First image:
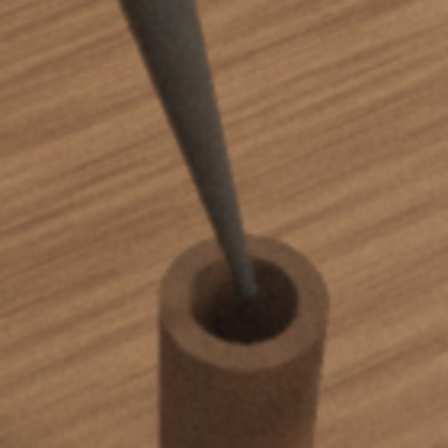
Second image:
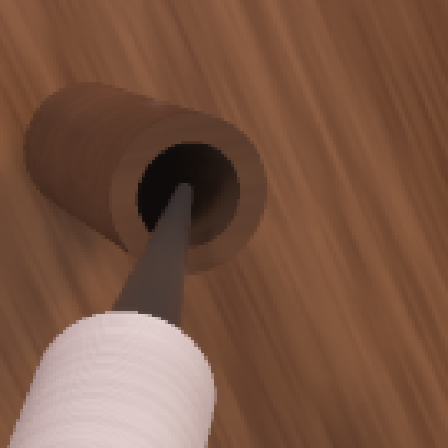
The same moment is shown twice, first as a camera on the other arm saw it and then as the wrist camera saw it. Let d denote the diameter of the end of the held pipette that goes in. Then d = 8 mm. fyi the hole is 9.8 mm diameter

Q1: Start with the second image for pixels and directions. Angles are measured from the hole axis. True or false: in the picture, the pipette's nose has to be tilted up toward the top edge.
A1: False

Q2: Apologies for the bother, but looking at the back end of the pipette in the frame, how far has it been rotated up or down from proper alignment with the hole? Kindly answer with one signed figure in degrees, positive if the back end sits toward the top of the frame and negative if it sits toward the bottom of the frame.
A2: -15.3°

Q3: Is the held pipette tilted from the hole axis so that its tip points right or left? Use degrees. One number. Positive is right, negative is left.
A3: 17.4

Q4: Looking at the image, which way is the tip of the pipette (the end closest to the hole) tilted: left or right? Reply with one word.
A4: right

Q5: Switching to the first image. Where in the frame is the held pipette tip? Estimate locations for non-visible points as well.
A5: [247, 290]

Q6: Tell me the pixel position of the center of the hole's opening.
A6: [243, 299]

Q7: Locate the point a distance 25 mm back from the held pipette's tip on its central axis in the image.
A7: [170, 41]

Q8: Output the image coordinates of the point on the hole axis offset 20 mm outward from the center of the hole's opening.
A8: [252, 142]

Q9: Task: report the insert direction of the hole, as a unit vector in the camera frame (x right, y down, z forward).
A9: [0.00, 0.69, 0.73]

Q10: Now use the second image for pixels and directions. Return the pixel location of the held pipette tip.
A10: [184, 191]

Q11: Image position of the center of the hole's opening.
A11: [188, 195]

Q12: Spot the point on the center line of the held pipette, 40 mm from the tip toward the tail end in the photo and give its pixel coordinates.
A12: [128, 378]

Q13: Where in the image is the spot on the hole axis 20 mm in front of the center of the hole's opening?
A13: [241, 220]

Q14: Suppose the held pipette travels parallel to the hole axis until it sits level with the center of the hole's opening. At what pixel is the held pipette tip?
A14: [183, 191]

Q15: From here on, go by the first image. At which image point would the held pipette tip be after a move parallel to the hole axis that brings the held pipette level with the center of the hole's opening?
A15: [247, 294]

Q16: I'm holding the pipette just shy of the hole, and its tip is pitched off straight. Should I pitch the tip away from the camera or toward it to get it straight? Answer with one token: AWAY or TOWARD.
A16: AWAY
